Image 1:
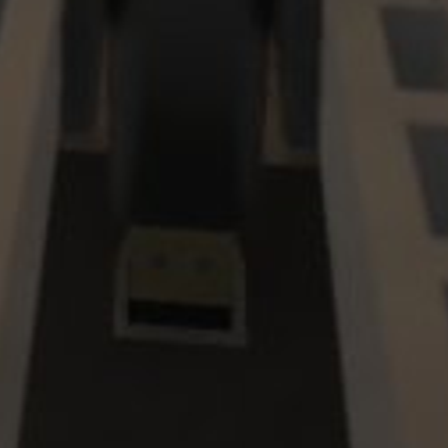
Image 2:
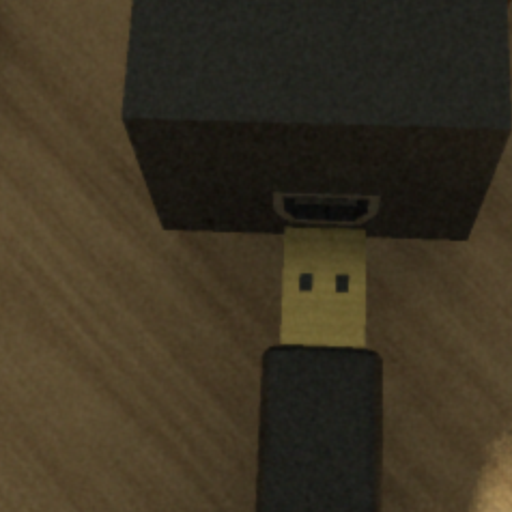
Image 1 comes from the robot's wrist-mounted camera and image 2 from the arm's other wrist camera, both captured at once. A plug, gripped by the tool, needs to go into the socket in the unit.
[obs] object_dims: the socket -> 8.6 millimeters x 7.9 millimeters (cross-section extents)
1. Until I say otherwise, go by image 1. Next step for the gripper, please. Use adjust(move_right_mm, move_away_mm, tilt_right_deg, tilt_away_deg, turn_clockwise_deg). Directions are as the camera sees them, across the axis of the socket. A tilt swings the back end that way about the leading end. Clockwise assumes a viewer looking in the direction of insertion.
adjust(0.0, 0.0, 0, 0, 0)
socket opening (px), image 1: [180, 275]
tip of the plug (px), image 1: [181, 255]
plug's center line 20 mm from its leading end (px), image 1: [186, 104]
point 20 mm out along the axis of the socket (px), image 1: [185, 128]
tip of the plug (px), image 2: [324, 236]
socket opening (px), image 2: [325, 209]
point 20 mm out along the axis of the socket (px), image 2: [320, 409]
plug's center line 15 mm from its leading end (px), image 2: [321, 387]
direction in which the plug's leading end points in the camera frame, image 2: [0.06, -0.91, 0.41]
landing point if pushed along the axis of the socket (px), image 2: [325, 209]
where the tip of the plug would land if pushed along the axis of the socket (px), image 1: [180, 275]
